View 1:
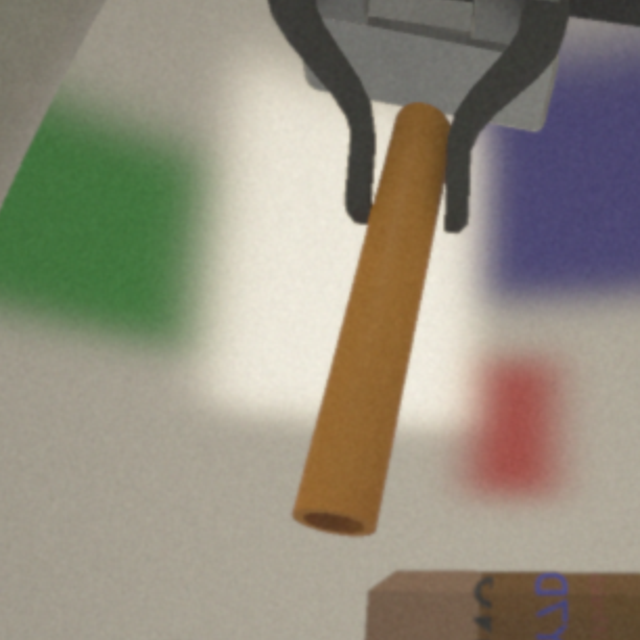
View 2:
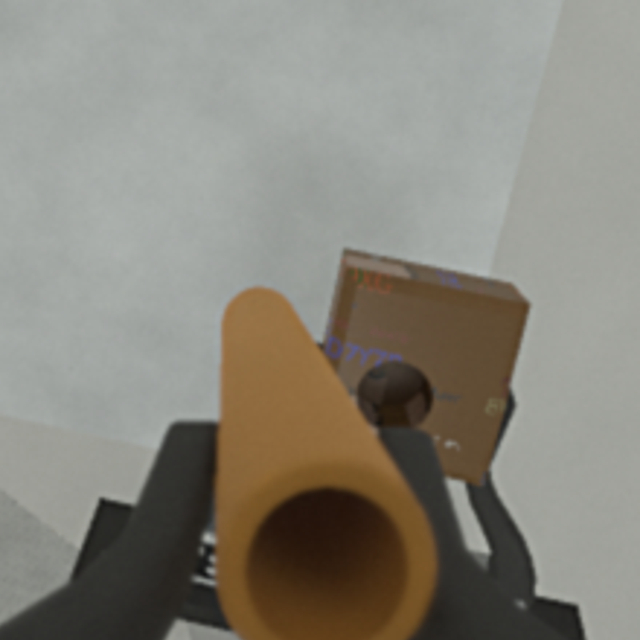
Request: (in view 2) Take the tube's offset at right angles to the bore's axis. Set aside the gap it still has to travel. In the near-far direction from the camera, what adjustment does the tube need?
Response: Move it farther from the camera.

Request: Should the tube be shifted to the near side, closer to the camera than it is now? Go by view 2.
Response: No

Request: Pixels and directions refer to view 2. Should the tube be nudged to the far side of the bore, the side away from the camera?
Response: Yes

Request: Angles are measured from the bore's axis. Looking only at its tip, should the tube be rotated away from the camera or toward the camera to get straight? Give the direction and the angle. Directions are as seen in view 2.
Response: Toward the camera, 9°

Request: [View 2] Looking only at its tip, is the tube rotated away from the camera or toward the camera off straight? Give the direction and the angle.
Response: Away from the camera, 9°

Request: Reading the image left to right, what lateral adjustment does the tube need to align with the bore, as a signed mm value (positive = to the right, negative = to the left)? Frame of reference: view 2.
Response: +21.8 mm

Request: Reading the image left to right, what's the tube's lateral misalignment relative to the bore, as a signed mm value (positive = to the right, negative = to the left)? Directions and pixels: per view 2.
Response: -21.8 mm

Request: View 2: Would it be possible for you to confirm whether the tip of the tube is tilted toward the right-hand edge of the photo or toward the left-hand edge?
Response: It is tilted toward the left-hand edge.

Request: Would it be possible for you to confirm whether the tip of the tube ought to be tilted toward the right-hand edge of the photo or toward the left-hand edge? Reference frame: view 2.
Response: It ought to be tilted toward the right-hand edge.

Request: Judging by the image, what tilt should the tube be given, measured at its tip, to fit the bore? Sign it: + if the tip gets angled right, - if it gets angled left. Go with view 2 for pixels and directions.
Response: 7°
